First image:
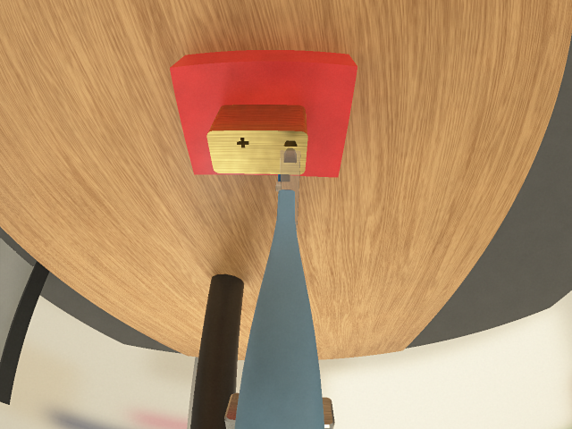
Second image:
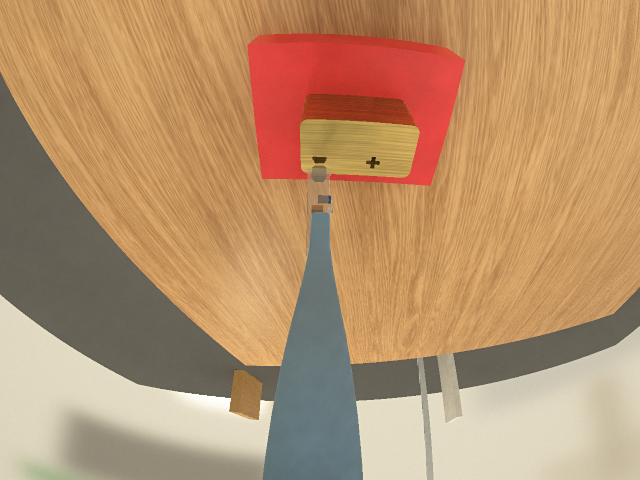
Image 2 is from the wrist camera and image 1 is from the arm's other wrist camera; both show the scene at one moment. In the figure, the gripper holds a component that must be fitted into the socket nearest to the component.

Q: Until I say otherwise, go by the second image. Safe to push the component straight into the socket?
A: Yes. It's lined up and straight, so push it straight in.
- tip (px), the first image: (290, 149)
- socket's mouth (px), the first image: (290, 143)
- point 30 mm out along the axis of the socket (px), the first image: (290, 175)
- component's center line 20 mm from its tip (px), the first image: (290, 171)
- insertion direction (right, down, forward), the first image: [0.02, -0.75, 0.66]
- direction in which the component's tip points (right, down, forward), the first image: [0.02, -0.75, 0.66]
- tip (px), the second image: (319, 167)
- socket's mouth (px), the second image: (319, 160)
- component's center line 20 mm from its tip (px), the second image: (318, 191)
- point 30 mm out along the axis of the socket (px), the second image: (317, 196)
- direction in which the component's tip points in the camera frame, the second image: [0.03, -0.75, 0.66]
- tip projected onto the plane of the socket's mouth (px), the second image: (319, 160)
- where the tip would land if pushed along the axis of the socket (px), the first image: (290, 143)

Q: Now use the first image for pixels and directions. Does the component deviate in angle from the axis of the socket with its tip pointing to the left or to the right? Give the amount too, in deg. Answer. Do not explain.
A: 0 deg

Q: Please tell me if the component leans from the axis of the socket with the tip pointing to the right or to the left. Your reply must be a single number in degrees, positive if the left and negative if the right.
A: 0
